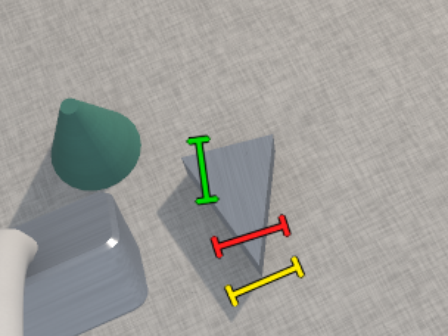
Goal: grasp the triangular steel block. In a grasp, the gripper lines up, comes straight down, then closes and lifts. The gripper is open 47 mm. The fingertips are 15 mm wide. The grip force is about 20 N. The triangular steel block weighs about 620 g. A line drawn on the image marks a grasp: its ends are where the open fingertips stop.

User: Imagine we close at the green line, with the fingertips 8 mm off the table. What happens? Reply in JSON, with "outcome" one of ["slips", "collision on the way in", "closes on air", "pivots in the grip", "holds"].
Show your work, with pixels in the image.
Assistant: Open fingertips: [198, 140] and [207, 200]
Way in: a finger hits the triangular steel block at [205, 191].
Answer: {"outcome": "collision on the way in"}
